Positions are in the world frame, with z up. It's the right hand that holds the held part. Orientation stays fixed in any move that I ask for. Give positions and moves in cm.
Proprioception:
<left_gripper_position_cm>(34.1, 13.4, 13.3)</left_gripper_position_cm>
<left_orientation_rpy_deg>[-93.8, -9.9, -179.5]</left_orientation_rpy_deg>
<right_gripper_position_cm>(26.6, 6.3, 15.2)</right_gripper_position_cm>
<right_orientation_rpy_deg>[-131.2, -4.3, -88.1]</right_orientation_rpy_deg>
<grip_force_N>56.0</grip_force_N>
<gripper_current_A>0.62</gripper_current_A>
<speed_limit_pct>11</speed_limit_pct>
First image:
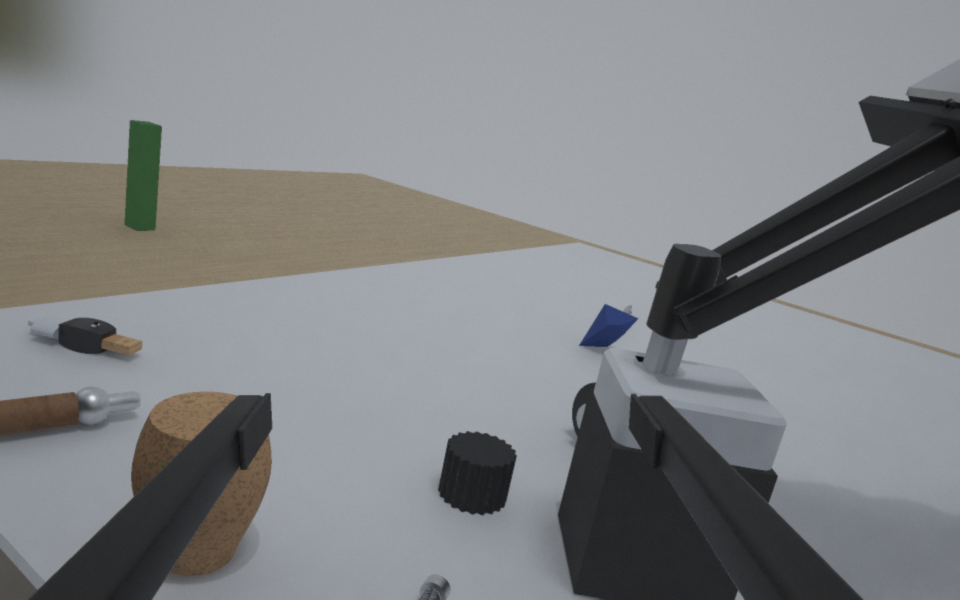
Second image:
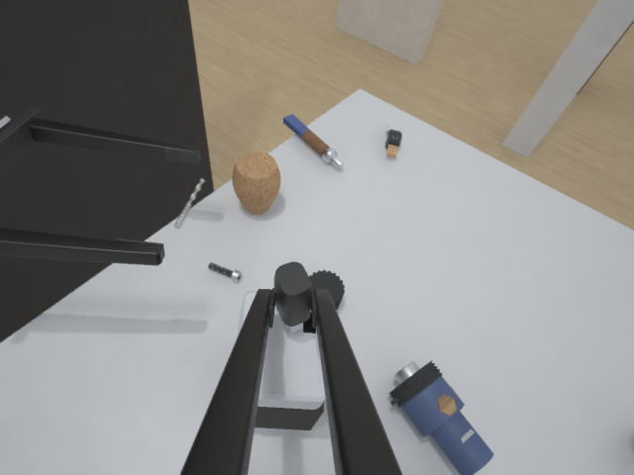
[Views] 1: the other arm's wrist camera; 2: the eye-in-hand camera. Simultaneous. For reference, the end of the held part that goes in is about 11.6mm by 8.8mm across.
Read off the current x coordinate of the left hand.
34.1 cm
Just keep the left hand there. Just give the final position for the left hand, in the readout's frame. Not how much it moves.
(34.1, 13.4, 13.3)
